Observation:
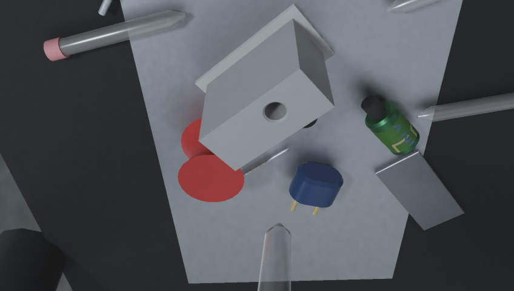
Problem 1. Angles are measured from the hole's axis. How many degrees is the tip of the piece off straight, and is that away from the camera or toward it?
20.0°, away from the camera
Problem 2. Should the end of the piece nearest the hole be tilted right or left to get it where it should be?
left
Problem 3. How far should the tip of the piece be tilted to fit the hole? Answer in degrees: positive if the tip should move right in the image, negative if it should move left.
-3.6°
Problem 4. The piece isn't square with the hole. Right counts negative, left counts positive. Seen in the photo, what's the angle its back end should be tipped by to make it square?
-3.6°
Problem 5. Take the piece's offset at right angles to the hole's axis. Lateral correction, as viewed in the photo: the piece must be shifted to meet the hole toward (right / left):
Right
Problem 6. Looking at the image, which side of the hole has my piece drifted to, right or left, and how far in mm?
Left, 1 mm
